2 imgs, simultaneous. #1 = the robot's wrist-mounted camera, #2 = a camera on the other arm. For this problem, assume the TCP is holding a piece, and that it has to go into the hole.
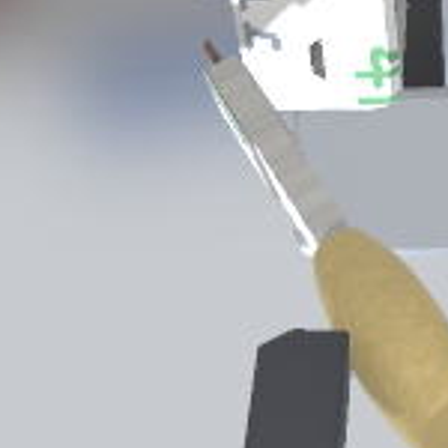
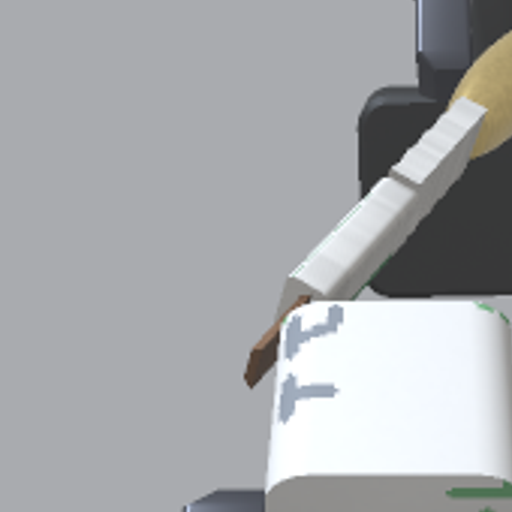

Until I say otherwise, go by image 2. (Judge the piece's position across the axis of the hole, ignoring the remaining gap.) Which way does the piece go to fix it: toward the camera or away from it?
Toward the camera, 2.2 mm.
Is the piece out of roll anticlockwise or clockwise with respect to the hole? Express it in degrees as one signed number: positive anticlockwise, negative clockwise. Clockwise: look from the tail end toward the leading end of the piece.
13.9
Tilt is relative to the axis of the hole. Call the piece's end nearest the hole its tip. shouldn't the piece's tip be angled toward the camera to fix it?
no
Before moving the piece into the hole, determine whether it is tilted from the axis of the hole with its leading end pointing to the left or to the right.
Left
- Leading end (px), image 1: (212, 56)
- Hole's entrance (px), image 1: (317, 59)
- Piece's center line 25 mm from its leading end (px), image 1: (282, 164)
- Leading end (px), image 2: (252, 366)
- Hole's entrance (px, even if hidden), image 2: (394, 362)
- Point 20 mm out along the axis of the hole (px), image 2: (396, 186)
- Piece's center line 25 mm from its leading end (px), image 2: (391, 212)
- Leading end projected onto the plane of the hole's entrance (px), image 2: (251, 372)
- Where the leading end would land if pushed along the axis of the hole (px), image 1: (213, 53)
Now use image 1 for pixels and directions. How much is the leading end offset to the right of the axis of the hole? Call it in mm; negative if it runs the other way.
-11.4
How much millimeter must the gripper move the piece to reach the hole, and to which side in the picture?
11.4 mm to the right
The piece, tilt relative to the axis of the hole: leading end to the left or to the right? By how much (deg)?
Left, 21.9°
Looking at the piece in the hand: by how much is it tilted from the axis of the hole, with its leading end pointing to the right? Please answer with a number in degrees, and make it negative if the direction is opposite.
-21.9
